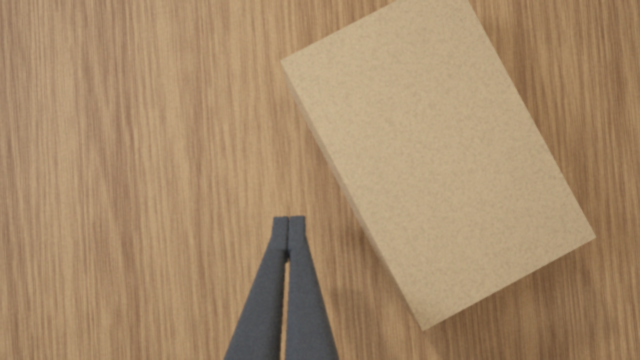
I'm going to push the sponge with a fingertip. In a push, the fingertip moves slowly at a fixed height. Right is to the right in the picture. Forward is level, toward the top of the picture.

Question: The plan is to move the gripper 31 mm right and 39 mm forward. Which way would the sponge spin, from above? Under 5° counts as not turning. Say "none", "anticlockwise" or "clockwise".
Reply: clockwise

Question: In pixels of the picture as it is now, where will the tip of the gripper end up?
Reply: (374, 116)

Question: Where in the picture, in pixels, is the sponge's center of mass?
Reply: (424, 153)
